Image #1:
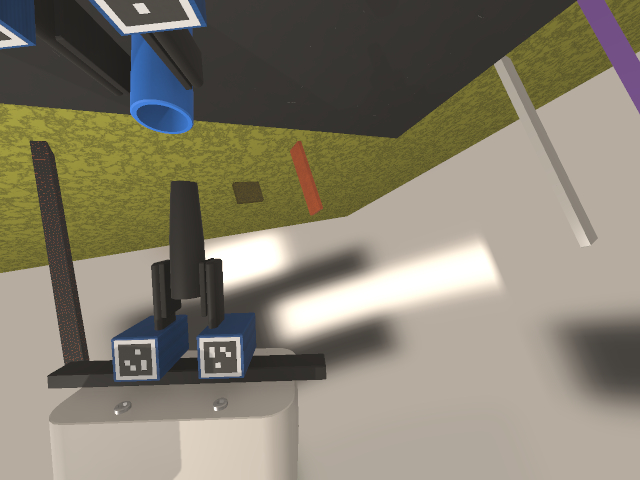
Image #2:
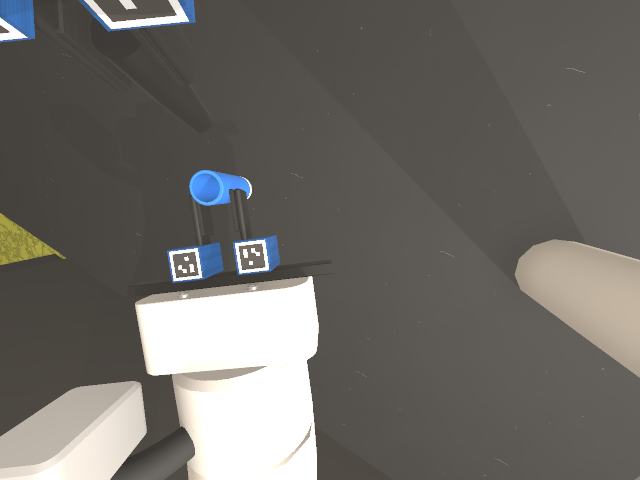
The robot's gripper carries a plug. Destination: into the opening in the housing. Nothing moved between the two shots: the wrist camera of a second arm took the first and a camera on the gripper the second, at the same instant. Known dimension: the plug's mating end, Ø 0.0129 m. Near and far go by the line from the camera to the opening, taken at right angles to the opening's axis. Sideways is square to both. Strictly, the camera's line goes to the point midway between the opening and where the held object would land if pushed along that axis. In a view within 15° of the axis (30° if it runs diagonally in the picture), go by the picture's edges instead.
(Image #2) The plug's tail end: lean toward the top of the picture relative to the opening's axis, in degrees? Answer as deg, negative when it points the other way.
+12
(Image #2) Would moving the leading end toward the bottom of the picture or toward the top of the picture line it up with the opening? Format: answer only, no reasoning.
Down
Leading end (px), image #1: (184, 182)
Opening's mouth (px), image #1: (163, 119)
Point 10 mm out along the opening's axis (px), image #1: (163, 150)
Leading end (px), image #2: (200, 121)
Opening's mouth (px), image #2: (206, 187)
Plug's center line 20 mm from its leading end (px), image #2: (175, 93)
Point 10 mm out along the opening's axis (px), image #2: (195, 187)
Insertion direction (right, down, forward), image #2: [0.05, -0.18, 0.98]
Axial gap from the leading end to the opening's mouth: 9.6 mm
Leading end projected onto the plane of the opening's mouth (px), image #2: (210, 127)
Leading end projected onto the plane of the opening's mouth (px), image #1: (184, 160)
